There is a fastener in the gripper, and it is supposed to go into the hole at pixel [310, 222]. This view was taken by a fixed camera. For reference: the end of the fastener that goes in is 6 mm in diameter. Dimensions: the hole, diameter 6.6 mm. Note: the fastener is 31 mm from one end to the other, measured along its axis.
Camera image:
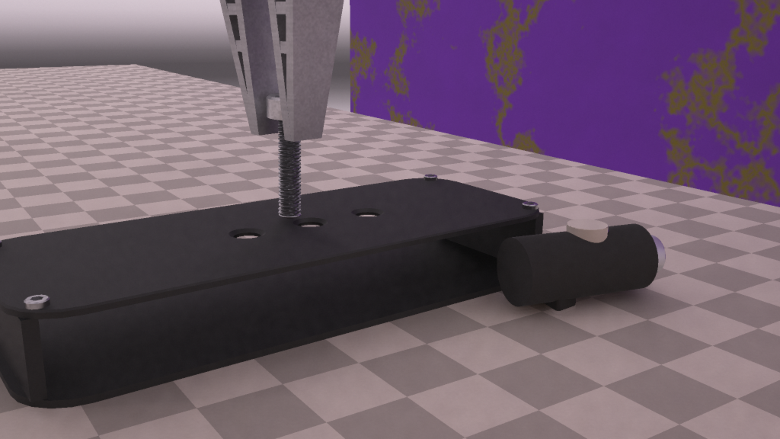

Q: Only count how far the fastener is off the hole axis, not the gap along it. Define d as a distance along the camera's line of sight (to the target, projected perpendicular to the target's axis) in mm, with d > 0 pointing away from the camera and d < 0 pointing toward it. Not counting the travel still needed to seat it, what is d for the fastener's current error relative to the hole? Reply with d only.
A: 3.6
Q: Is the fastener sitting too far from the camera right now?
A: Yes
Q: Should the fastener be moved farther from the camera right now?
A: No
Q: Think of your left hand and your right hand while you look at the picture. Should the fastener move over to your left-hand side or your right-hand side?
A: It should move over to the right-hand side.
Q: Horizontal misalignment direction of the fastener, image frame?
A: left
